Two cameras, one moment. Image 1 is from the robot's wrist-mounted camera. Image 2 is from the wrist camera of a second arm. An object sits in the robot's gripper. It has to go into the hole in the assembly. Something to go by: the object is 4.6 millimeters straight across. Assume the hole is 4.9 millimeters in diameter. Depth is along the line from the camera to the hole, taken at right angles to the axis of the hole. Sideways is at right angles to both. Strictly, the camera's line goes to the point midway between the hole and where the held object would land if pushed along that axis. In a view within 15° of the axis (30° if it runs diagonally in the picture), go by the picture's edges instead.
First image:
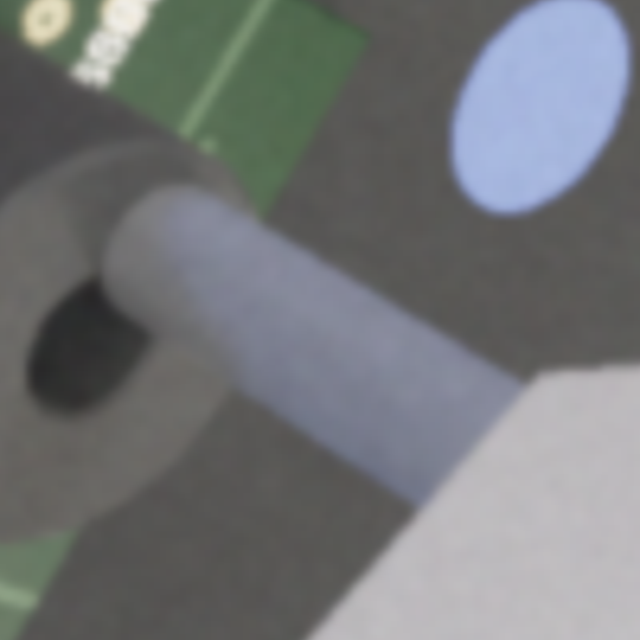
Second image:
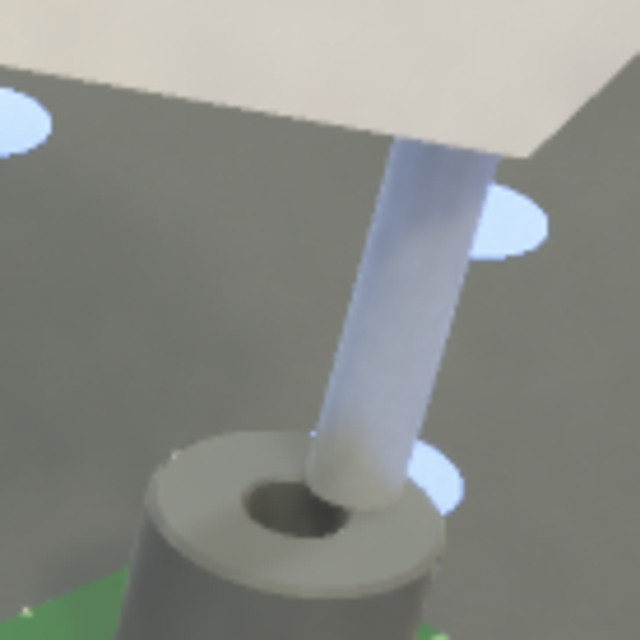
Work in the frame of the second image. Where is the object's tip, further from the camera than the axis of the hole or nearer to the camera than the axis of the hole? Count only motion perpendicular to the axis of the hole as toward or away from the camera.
further
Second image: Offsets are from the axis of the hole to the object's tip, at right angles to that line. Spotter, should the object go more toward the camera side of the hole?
Yes
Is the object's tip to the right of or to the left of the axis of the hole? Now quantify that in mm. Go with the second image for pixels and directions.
right, 2.3 mm
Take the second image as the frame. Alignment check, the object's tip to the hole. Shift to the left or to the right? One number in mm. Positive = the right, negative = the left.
-2.3
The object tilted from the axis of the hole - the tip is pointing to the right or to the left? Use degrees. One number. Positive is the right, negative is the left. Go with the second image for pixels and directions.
0
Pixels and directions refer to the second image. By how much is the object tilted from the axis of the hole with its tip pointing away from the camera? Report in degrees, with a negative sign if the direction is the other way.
0
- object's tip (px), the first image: [161, 249]
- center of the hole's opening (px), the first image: [95, 345]
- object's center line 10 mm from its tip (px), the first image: [352, 370]
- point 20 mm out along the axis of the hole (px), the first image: [495, 611]
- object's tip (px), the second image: [353, 482]
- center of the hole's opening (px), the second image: [296, 506]
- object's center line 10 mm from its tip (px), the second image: [402, 306]
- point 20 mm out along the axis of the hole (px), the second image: [395, 138]
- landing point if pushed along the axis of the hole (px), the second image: [352, 485]
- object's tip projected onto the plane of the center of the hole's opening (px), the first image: [158, 247]
